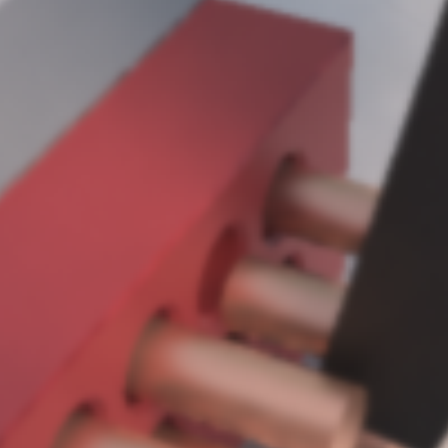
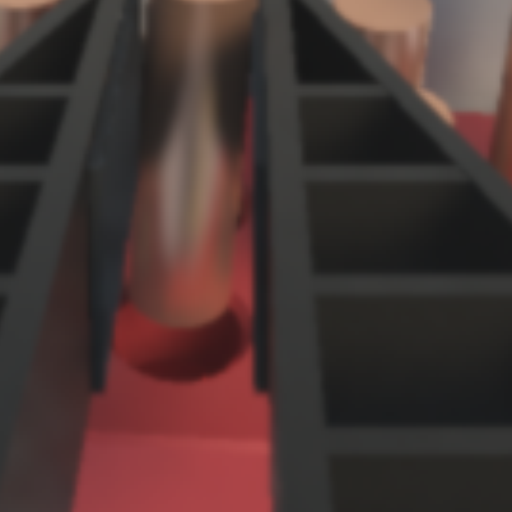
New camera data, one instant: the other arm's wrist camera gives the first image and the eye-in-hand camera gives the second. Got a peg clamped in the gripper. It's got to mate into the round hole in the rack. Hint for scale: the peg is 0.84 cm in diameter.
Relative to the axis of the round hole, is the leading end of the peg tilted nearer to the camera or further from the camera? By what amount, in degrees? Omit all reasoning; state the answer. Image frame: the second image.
0°
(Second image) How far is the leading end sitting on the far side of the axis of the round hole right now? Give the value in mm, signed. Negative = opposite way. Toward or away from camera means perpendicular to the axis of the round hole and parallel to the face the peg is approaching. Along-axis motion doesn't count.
2
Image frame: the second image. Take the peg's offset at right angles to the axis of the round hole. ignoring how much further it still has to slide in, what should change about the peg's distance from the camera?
make it closer
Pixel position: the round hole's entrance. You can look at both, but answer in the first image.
(223, 273)
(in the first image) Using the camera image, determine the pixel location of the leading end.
(238, 291)
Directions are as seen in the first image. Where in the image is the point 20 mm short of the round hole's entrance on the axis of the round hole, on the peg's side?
(392, 328)
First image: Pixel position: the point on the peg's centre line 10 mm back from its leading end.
(321, 318)
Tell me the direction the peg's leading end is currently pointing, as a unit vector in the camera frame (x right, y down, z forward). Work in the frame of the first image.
[-0.88, -0.27, 0.40]
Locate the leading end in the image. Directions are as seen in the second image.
(179, 289)
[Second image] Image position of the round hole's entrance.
(179, 324)
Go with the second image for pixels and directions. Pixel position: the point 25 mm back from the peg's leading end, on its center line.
(199, 31)
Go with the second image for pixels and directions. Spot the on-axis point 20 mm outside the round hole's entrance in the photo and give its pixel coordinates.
(195, 122)
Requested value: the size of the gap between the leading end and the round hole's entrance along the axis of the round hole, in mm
2 mm
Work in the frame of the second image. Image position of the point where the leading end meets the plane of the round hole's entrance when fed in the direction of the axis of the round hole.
(178, 306)
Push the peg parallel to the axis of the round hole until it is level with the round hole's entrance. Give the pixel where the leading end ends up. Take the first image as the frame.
(224, 286)
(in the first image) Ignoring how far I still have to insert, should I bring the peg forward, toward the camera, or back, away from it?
I should bring it forward.
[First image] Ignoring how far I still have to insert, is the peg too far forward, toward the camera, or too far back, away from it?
It's too far back.
